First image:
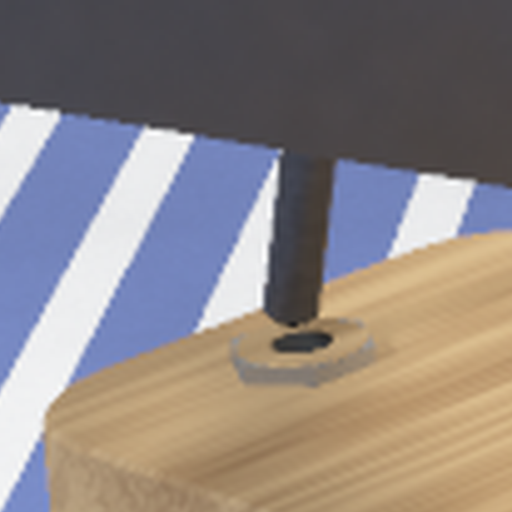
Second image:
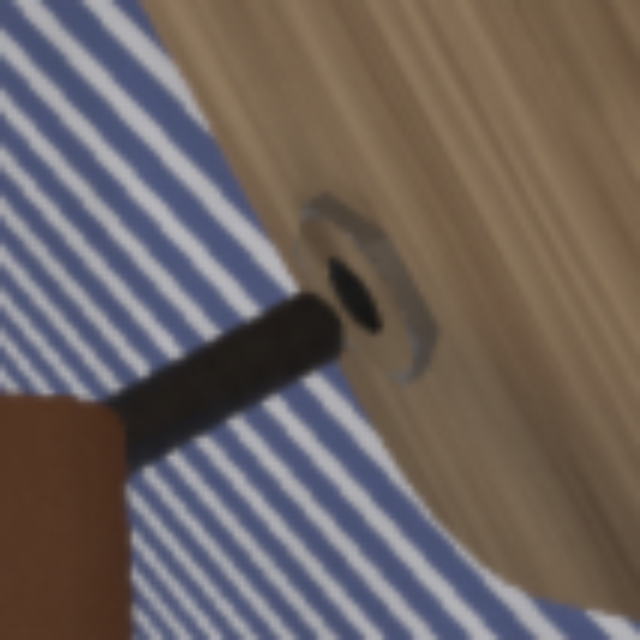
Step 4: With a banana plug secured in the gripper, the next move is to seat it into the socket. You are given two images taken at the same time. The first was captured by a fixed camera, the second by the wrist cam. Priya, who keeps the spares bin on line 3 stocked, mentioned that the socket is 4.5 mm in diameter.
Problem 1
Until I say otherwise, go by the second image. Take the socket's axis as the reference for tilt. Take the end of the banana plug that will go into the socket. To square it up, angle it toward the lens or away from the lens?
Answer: Toward the lens
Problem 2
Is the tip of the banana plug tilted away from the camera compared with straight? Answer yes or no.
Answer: yes
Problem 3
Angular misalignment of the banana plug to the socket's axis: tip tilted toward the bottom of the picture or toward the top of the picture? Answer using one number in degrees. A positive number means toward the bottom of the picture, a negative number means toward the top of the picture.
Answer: 3
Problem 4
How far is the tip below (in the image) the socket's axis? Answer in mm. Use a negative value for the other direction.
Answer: 0.3
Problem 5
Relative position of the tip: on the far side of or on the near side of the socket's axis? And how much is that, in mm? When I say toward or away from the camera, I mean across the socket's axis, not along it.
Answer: 0.6 mm to the far side
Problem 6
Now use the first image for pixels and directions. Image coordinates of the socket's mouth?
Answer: (301, 342)
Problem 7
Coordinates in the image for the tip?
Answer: (289, 318)
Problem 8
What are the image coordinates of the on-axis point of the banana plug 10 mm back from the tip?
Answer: (305, 186)
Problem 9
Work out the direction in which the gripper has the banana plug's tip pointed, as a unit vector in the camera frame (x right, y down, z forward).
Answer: [-0.13, 0.96, 0.26]
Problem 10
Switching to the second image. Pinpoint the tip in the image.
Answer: (325, 321)
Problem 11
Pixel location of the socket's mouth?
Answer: (354, 295)
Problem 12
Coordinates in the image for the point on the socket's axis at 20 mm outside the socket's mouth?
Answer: (25, 502)
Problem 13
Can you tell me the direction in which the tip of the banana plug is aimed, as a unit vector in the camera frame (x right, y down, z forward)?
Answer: [0.81, -0.41, 0.41]
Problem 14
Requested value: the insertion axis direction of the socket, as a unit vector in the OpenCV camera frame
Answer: [0.84, -0.50, 0.22]
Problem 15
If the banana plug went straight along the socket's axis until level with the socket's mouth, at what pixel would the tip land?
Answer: (354, 303)
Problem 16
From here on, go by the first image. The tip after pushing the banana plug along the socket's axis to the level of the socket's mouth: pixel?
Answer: (292, 342)
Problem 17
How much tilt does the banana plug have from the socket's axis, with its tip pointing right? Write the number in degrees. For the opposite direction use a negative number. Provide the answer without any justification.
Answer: -11
